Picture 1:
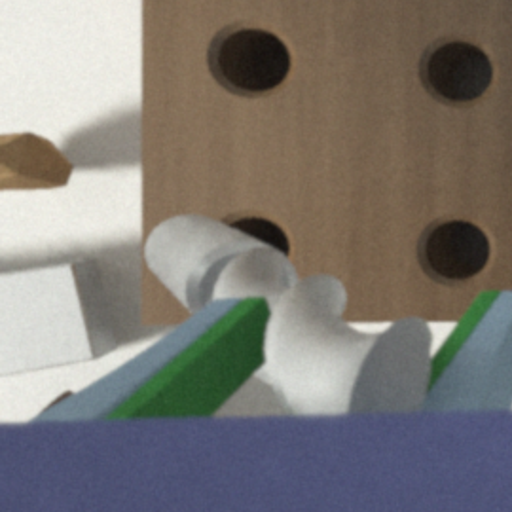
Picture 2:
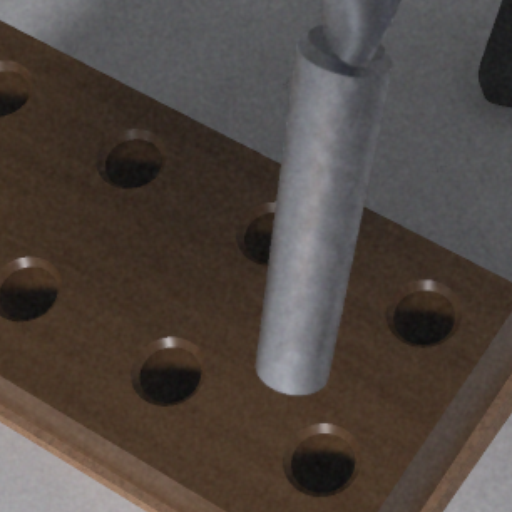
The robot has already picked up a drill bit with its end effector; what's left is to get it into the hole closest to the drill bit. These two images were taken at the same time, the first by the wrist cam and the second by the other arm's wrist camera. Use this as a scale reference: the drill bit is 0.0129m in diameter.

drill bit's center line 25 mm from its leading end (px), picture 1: x=210, y=264
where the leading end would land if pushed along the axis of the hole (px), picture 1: x=257, y=238
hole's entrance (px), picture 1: x=251, y=248
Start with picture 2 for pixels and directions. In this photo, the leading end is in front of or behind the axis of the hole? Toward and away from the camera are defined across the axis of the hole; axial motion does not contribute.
behind
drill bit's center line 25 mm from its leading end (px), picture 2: x=312, y=252
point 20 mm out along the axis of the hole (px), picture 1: x=210, y=256
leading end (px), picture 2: x=291, y=375
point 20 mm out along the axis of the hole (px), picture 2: x=308, y=416
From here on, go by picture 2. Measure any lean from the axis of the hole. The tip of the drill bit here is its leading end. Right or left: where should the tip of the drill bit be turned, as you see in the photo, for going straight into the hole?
right
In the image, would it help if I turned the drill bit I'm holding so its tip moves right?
Yes
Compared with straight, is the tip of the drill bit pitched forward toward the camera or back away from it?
The tip is pitched forward toward the camera.
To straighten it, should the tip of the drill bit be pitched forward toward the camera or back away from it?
The tip should be pitched back away from the camera.
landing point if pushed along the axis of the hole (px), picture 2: x=316, y=450
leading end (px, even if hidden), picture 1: x=189, y=249
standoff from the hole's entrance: 31.9 mm
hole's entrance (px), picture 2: x=322, y=459
